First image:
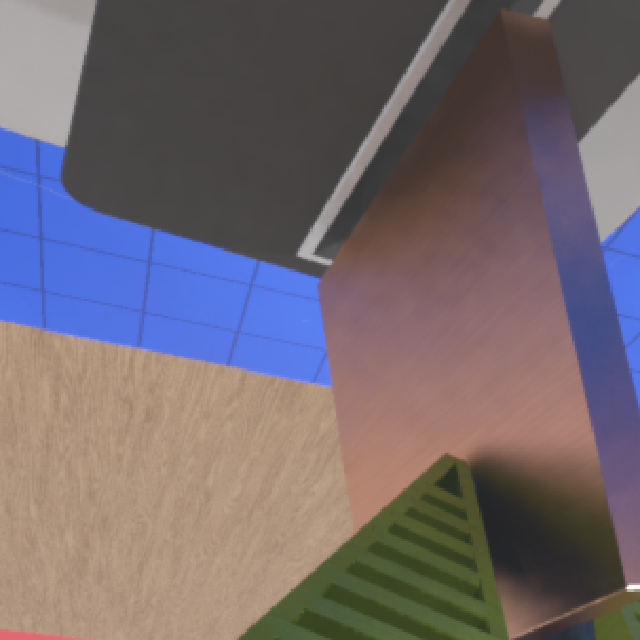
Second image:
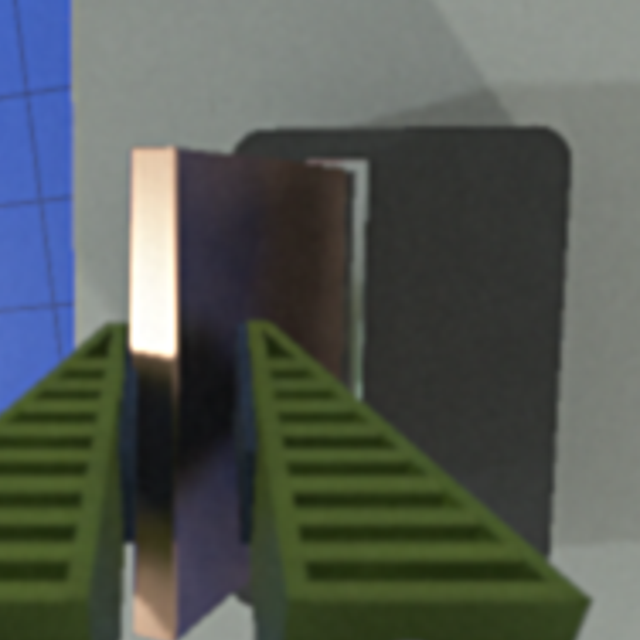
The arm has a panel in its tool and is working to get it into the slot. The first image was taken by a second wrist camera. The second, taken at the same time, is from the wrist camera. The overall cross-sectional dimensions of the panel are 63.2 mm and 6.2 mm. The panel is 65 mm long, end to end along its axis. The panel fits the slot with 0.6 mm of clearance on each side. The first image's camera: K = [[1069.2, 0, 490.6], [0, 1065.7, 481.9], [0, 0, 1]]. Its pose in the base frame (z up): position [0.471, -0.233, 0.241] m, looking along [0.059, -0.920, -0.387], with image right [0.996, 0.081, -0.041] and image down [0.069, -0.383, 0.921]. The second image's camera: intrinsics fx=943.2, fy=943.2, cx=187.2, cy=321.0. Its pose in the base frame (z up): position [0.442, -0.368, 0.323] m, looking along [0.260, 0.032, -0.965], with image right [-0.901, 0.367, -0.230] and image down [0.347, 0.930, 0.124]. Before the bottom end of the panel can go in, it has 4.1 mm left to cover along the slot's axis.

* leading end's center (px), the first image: [412, 173]
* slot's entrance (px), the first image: [412, 142]
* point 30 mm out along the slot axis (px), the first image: [395, 334]
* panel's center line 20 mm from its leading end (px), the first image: [436, 307]
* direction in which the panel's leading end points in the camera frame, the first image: [-0.18, -0.95, 0.27]
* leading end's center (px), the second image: [326, 338]
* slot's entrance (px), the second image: [331, 341]
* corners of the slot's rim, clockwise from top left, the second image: [316, 171], [355, 171], [346, 505], [309, 502]
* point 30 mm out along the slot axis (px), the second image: [316, 368]
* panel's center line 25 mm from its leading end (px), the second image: [274, 357]
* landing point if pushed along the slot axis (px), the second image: [327, 335]
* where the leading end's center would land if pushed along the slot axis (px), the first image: [414, 149]
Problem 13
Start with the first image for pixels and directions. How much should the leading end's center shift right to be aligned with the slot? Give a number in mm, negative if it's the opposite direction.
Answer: -0.3
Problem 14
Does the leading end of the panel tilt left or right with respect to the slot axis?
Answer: left
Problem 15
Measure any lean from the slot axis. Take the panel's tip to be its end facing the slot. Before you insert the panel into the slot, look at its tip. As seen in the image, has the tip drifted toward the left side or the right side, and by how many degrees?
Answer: The left side, 13 degrees
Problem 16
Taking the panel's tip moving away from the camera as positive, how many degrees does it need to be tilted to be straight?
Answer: 5°
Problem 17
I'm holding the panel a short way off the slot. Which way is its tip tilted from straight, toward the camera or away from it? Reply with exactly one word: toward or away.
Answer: toward
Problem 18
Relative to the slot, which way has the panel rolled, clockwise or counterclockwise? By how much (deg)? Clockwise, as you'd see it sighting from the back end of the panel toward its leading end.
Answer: 0 deg
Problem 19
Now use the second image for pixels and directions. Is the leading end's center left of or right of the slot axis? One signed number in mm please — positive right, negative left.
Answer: -0.7
